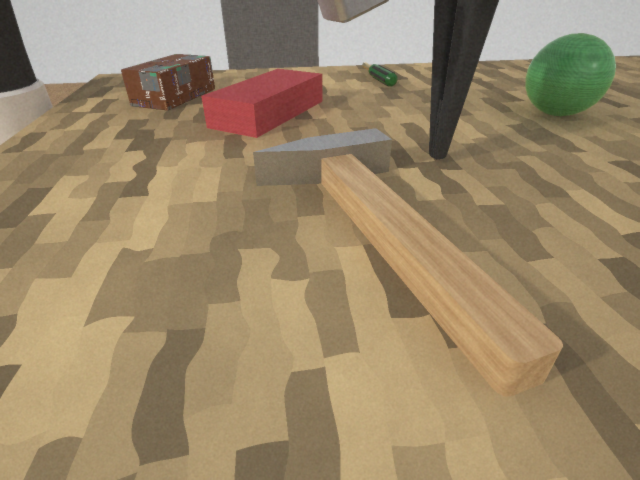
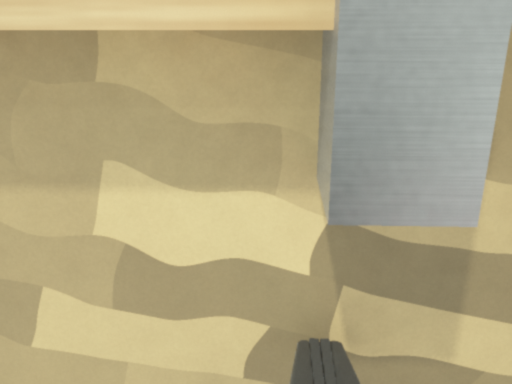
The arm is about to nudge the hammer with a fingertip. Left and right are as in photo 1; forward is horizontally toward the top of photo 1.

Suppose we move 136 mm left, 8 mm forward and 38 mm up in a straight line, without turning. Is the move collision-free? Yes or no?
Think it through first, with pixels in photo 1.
Path of the gripper's tip: (437, 156) to (237, 98)
Height above the table: 4 mm to 42 mm
After 39 mm, a finger hits the hammer at (378, 130).
Answer: No
